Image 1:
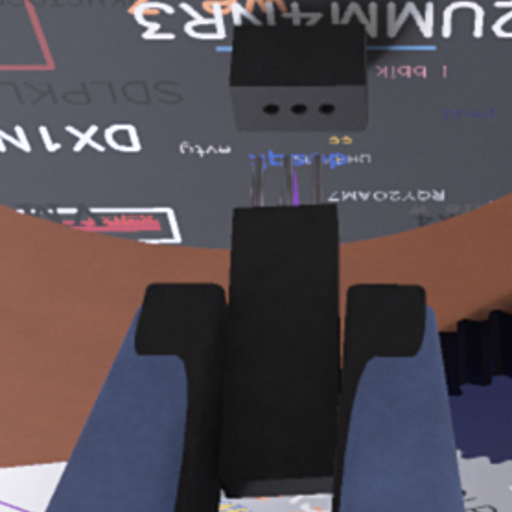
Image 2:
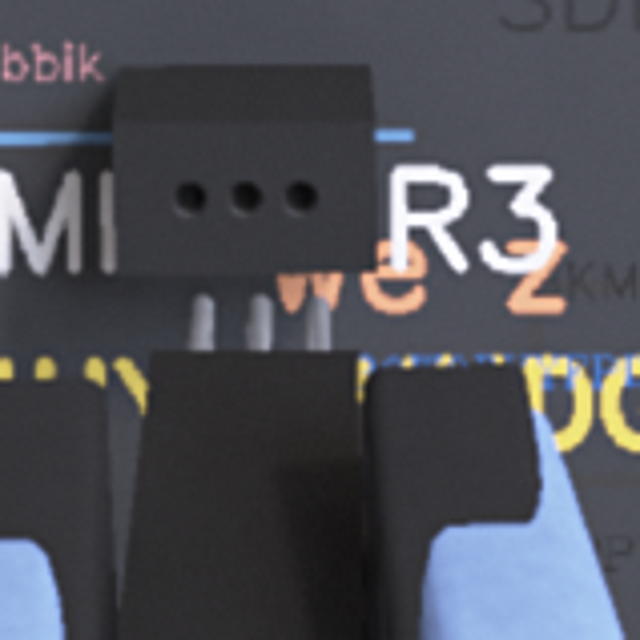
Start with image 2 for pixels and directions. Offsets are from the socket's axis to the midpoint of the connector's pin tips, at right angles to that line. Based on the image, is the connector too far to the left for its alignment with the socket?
No
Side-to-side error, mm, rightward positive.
1 mm
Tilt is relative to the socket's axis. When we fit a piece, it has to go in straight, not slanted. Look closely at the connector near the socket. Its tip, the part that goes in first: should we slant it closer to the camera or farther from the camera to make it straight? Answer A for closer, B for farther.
B
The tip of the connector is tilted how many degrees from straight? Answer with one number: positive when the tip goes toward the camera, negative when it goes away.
+5°
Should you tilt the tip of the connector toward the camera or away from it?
away
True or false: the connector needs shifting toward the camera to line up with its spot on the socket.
True
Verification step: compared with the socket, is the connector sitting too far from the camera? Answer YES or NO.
YES
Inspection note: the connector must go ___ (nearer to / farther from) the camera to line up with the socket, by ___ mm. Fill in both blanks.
Nearer to, 2 mm
